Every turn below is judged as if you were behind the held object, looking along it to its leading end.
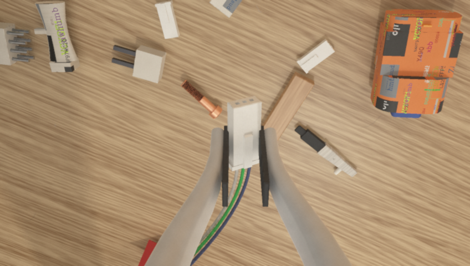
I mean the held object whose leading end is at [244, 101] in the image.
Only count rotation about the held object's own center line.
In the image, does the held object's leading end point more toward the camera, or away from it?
toward

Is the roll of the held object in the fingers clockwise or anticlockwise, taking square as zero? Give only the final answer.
clockwise
